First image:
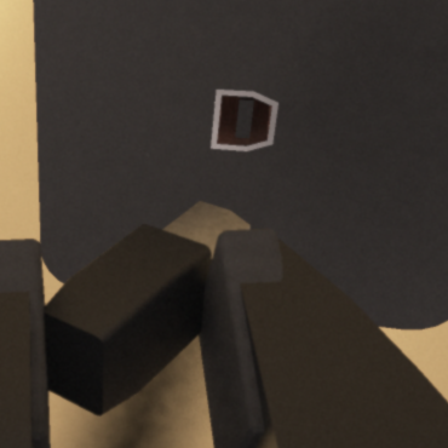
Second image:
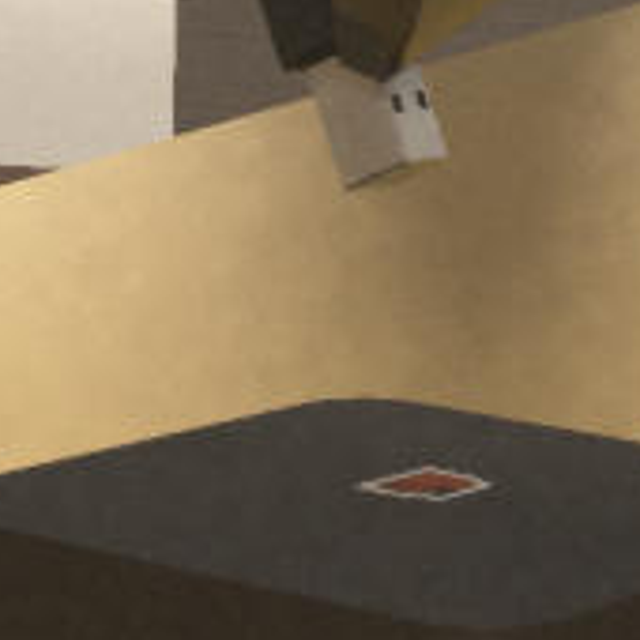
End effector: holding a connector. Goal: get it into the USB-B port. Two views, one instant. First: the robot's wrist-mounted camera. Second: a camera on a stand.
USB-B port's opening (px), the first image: (244, 121)
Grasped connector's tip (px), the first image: (223, 234)
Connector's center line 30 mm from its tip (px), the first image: (86, 350)
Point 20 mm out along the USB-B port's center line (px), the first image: (238, 182)
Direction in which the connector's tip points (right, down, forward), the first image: [0.65, -0.43, 0.62]
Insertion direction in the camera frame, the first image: [0.26, -0.54, 0.80]
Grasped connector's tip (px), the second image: (400, 174)
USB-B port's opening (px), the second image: (429, 485)
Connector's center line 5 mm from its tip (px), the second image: (383, 122)
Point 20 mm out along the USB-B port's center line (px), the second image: (430, 268)
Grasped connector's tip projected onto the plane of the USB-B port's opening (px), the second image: (398, 488)
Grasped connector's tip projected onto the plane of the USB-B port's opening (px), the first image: (234, 138)
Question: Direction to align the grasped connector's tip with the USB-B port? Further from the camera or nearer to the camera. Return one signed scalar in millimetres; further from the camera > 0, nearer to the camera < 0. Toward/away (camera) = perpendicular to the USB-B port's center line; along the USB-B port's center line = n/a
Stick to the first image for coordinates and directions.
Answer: -3.0
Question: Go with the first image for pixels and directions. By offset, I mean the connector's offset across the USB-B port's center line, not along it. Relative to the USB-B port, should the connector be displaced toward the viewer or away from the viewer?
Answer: Toward the viewer
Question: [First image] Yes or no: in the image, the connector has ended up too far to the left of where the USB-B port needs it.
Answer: Yes
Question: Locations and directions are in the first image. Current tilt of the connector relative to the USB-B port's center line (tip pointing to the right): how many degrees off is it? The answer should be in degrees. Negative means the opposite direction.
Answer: 25.5
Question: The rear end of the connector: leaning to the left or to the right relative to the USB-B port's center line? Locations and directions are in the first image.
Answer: Left
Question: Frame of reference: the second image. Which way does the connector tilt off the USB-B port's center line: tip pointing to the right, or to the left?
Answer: Right
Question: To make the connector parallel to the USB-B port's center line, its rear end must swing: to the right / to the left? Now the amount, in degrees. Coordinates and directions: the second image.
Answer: Right, 18.4 deg
